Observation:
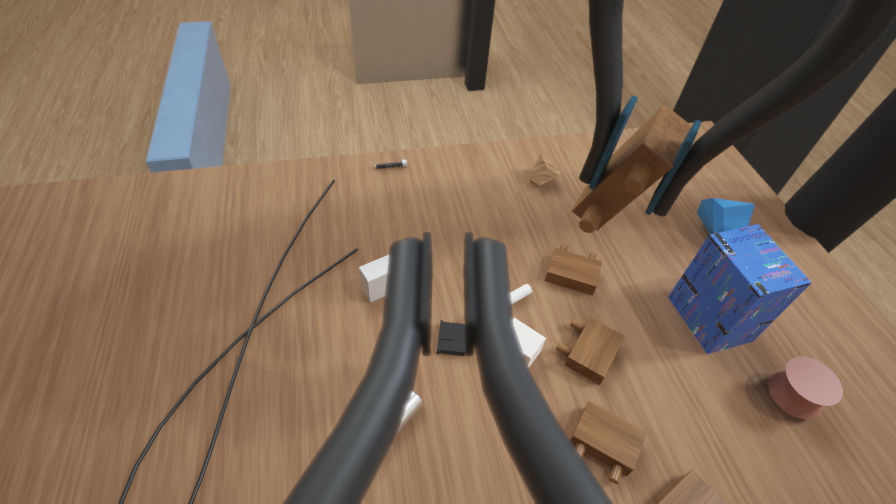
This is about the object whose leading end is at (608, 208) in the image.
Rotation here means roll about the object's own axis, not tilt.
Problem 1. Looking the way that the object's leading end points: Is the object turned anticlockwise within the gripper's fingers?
Yes

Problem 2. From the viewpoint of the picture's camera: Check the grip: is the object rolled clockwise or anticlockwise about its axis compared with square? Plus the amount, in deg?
Clockwise, 18°

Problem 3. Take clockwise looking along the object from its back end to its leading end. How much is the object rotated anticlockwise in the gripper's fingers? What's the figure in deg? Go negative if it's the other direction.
18

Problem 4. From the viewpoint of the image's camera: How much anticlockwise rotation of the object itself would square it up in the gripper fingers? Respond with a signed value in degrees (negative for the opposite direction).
18
